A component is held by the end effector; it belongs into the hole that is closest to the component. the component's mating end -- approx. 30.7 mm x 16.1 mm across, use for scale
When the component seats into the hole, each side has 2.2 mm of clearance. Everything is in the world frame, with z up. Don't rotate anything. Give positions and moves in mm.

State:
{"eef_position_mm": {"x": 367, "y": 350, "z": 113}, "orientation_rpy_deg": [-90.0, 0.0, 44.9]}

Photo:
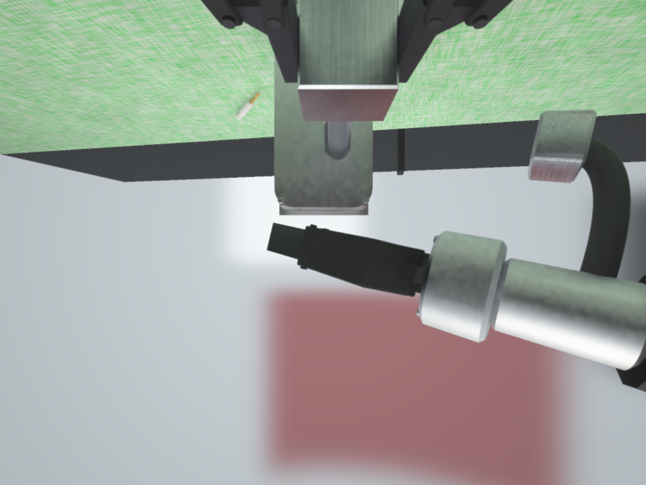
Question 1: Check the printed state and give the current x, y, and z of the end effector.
{"x": 367, "y": 350, "z": 113}
